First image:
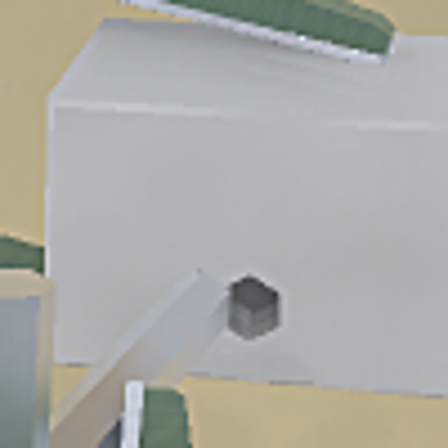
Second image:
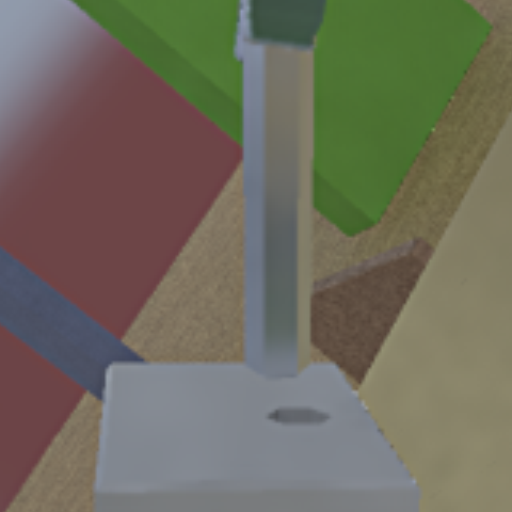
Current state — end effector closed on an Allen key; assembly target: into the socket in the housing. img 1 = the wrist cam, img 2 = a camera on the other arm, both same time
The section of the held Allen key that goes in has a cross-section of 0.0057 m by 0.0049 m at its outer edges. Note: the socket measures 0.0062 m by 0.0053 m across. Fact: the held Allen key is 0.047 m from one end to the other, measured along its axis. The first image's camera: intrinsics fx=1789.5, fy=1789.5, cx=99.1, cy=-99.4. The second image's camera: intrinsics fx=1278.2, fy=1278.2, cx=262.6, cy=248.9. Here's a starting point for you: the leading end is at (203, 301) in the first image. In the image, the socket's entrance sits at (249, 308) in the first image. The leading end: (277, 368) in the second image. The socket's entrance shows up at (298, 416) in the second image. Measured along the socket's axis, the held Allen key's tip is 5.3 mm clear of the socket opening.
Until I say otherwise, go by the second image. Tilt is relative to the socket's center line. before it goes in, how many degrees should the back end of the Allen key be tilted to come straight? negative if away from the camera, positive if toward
-11°
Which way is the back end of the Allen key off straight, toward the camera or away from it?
Toward the camera, by 11°.
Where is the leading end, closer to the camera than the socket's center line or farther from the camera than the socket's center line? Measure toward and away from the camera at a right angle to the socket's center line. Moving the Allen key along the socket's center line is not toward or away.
Closer
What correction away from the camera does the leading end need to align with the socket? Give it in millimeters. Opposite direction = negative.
3.9
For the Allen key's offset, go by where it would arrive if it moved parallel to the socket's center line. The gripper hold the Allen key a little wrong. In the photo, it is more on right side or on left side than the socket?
Left side
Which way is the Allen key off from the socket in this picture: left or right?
left
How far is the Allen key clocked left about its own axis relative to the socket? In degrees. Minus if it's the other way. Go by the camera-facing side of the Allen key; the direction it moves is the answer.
1
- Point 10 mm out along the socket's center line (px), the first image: (240, 353)
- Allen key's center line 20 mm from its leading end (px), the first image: (127, 385)
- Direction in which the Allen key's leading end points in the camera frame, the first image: [0.33, -0.10, 0.94]
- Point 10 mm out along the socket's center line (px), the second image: (301, 307)
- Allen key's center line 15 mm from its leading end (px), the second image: (278, 201)
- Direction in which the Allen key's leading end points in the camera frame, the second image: [0.00, 0.95, 0.32]
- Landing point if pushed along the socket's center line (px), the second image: (276, 427)
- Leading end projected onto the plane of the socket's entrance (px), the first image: (209, 279)
